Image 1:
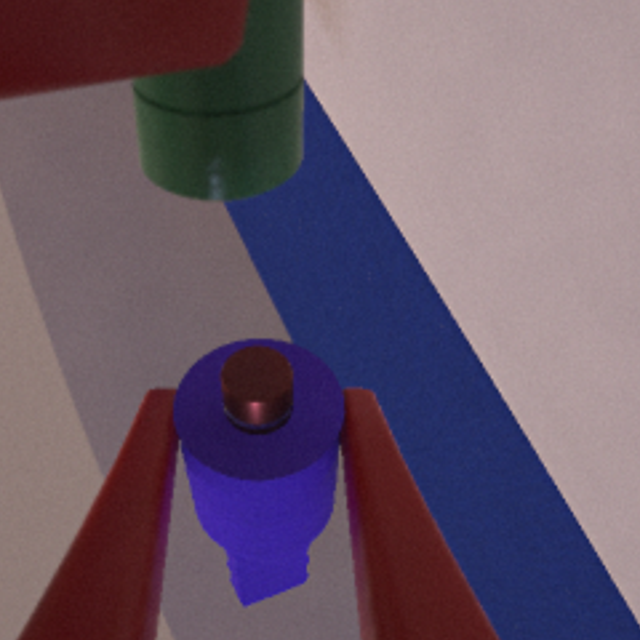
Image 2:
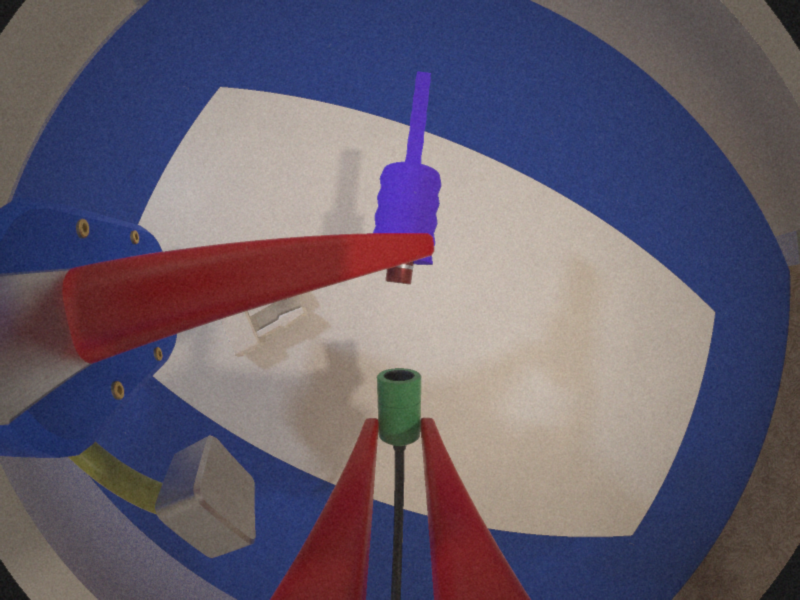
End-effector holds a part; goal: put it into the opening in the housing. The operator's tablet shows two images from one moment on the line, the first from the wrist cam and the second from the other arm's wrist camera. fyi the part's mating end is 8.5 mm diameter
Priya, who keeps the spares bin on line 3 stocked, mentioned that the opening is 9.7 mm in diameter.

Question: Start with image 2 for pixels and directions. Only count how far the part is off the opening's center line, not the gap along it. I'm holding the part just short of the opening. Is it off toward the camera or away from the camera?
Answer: It's off away from the camera.
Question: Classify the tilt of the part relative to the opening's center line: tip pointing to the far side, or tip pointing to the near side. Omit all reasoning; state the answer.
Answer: near side
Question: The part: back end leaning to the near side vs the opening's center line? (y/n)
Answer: no
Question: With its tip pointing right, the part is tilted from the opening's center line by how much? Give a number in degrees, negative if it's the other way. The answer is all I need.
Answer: -8
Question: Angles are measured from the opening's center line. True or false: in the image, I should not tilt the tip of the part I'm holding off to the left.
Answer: True
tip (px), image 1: (256, 373)
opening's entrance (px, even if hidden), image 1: (221, 157)
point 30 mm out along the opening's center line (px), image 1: (232, 377)
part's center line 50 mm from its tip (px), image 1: (266, 532)
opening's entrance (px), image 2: (399, 375)
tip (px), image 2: (398, 283)
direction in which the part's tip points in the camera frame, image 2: [-0.12, 0.99, 0.03]
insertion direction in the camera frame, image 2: [0.01, 0.99, 0.11]
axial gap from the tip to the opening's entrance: 30.4 mm
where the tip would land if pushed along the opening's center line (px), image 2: (398, 372)
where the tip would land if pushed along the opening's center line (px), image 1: (251, 150)
